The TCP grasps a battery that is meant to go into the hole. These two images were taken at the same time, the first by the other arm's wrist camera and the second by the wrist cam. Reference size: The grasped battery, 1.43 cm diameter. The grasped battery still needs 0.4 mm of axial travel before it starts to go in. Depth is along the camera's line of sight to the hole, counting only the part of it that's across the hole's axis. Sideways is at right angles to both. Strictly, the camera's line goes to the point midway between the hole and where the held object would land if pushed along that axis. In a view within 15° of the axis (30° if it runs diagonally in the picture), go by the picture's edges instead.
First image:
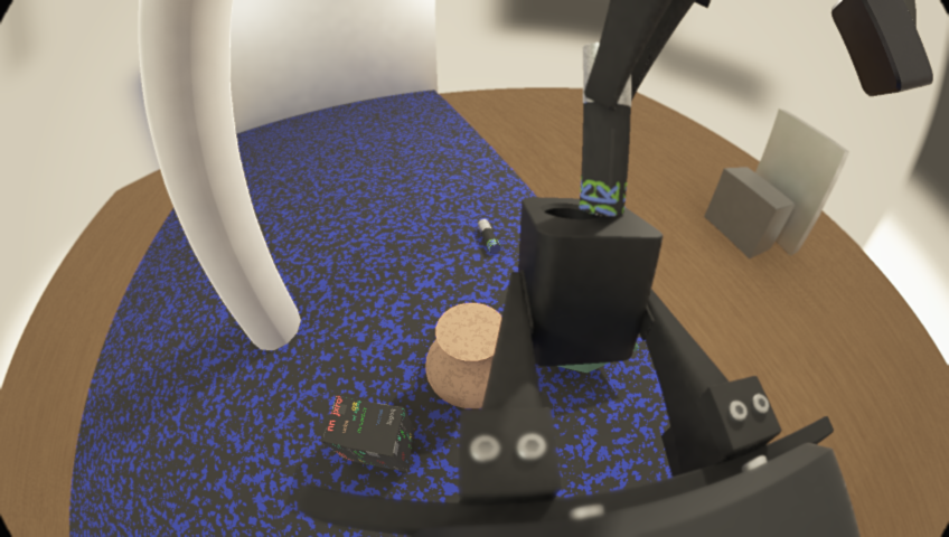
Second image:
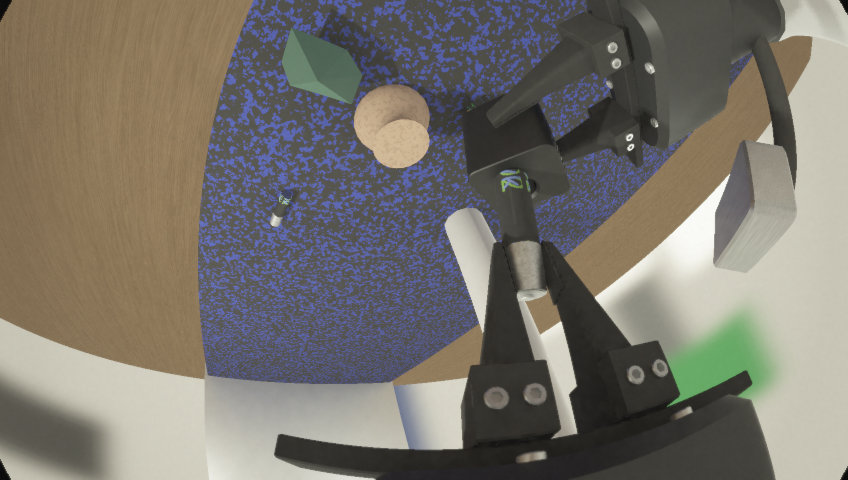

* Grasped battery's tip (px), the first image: x=601, y=210
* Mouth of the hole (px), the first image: x=569, y=210
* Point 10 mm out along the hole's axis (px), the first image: x=572, y=178
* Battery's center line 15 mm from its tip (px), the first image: x=605, y=162
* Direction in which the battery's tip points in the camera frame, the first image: [0.02, 0.91, 0.41]
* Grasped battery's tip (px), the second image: x=510, y=179
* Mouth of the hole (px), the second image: x=520, y=191
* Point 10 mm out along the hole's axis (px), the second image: x=524, y=209
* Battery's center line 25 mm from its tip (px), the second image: x=519, y=231
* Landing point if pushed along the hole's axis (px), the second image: x=510, y=178
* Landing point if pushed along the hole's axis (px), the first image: x=601, y=211
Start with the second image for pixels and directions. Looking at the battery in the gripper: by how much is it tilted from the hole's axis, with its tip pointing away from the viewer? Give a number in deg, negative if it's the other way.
-2
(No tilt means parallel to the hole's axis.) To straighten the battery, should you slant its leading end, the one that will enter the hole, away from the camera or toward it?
away
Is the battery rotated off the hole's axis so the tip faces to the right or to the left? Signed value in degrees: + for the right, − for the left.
1
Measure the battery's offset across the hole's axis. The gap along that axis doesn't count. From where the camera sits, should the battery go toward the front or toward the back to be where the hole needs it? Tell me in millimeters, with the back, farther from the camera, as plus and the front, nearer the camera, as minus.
+10.1 mm
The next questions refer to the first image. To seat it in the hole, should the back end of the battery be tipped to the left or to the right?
right
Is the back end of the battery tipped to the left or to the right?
left
